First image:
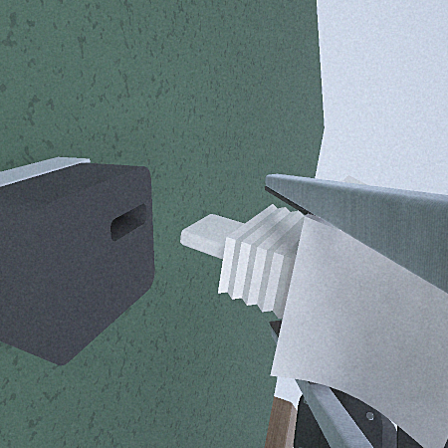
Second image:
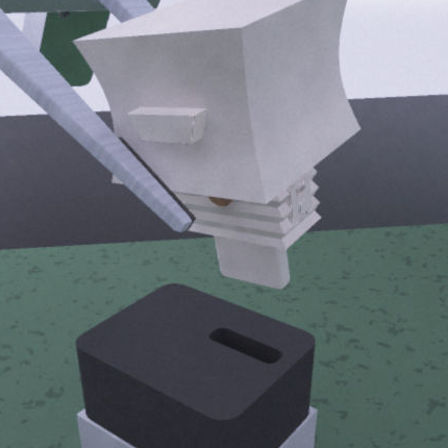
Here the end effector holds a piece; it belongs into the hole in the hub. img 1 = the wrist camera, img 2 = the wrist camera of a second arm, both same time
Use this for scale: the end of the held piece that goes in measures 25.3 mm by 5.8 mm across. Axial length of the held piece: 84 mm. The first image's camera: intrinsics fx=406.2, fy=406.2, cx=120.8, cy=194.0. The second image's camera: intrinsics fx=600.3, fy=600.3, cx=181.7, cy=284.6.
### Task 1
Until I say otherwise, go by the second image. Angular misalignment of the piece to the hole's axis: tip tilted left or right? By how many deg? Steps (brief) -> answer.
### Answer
Tip at x=254, y=278
50 mm back along its center line: x=231, y=133
If it were straight, that would be at x=259, y=128
The difference has a component of 27.6 px left
At about 3.43 px/mm, that's 27.6 / 3.43 = 8.0 mm
Its tail end leans asin(8.0 / 50) = 9° that way, so its tip points right
Answer: 9° right
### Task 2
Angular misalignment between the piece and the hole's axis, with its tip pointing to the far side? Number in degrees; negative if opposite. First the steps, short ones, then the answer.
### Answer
If it were straight, the piece would be seen about 61° from end-on
It's seen about 59° from end-on
Its tail end leans 61 - 59 = 2° to the near side, so its tip points to the far side
Answer: 2
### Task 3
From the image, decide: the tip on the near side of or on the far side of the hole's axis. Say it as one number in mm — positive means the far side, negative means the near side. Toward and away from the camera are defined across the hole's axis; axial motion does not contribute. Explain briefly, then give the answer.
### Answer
The second image: tip at x=254, y=278, hole at x=244, y=344
The first image: tip at x=196, y=228, hole at x=129, y=221
Let g be the gap along the axis, d the offset away from the second image's camera, and s the offset to the right in the second image
s ≈ 2.8 mm
In the second image it looks 22.3 mm out along the axis: 0.82 g + 0.57 d = 22.3
In the first image it looks 26.0 mm out along the axis: 0.86 g - 0.42 d + 0.29 s = 26.0
Solving: g = 28.4 mm, d = -1.8 mm
Answer: -1.8
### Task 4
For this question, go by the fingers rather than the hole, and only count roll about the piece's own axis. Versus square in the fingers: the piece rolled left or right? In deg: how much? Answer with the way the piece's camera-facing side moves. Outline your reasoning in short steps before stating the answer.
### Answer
Across its tip, its midline runs from x=225, y=271 to x=285, y=285
Square in the fingers, that would run from x=225, y=271 to x=286, y=285
So it's rolled about 1° left
Answer: 1° left
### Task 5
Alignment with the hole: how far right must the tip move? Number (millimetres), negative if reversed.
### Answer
-2.8
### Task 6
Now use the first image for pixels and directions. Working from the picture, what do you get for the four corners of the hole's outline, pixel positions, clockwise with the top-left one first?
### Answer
x=110, y=221, x=146, y=201, x=147, y=221, x=111, y=243
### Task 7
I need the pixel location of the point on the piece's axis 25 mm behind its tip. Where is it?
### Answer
x=259, y=248
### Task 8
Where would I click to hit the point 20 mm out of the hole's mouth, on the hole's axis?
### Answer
x=173, y=228
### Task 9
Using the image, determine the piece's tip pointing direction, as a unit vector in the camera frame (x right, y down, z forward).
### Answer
[-0.78, -0.24, 0.58]
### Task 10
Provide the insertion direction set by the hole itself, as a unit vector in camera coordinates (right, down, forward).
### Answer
[-0.84, -0.09, 0.53]
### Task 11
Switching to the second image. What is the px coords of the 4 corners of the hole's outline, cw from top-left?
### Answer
x=205, y=337, x=220, y=326, x=286, y=353, x=272, y=365
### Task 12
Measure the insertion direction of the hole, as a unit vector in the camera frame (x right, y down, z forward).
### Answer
[0.03, 0.87, 0.49]
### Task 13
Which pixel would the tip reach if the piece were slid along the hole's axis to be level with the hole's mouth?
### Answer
x=252, y=347
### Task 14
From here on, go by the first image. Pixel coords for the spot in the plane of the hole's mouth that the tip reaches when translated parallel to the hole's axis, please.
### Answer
x=133, y=218
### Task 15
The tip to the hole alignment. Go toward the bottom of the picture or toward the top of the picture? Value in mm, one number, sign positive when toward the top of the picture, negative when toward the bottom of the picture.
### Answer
-1.3
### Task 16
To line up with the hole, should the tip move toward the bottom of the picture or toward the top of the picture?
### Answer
Down
